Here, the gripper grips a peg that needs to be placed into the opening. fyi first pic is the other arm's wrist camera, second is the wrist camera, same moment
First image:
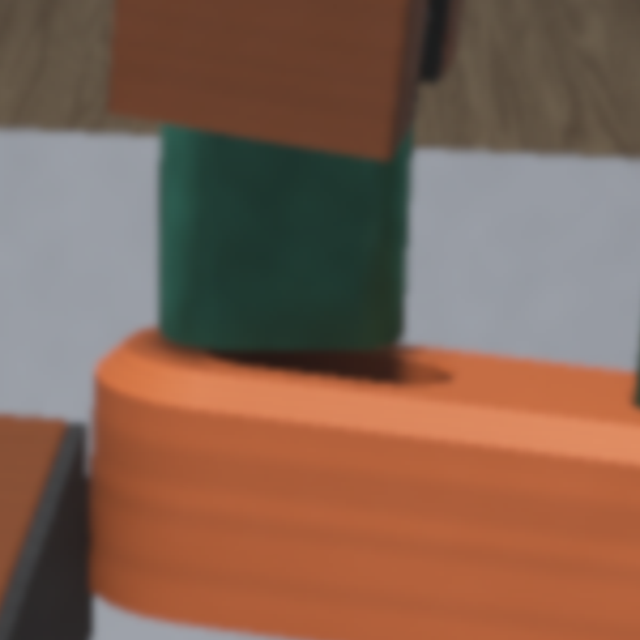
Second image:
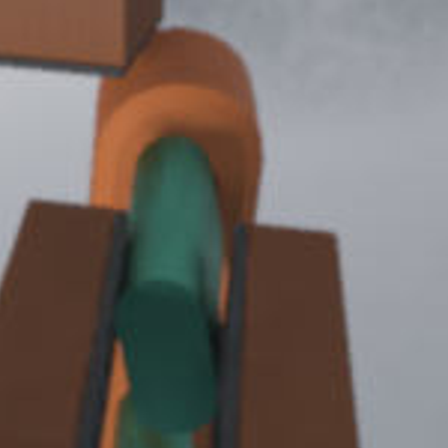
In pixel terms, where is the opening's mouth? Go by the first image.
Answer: (328, 360)
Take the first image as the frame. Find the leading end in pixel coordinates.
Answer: (281, 330)
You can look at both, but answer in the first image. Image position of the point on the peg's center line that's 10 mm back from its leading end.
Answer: (285, 176)
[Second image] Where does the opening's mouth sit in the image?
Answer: (175, 227)
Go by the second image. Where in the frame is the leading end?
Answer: (179, 207)
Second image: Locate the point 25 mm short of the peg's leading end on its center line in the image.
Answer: (168, 338)
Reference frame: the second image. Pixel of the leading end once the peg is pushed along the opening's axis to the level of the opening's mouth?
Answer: (178, 199)
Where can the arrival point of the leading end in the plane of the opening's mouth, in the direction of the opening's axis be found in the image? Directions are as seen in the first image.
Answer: (280, 354)
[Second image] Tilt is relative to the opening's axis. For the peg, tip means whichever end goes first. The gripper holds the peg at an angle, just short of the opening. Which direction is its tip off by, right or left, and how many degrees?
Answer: Right, 4 degrees
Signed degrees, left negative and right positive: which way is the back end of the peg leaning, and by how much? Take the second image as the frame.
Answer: -4°
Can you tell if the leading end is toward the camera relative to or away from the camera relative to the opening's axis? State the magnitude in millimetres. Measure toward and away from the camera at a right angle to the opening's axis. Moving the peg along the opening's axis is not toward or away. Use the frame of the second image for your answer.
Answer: toward, 3 mm
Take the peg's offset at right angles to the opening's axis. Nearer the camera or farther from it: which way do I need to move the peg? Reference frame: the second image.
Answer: Farther from it.
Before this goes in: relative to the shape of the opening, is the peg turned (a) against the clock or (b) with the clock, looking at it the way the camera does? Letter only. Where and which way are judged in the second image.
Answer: a
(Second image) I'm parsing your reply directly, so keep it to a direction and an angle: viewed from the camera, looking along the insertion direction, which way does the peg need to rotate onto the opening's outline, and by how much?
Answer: clockwise 14°
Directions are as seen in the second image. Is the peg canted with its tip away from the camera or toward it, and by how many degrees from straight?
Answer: Tip away from the camera, 2°
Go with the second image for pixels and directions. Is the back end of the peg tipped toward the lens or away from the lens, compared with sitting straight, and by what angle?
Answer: Toward the lens, 2°
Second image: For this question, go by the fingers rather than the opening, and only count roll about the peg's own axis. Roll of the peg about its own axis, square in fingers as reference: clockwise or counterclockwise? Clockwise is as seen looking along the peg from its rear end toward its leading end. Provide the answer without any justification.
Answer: counterclockwise
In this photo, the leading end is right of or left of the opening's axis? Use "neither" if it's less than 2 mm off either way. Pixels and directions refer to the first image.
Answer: left
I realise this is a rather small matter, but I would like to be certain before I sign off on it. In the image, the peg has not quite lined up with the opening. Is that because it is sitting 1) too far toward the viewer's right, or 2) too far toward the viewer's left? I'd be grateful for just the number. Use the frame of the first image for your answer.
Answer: 2
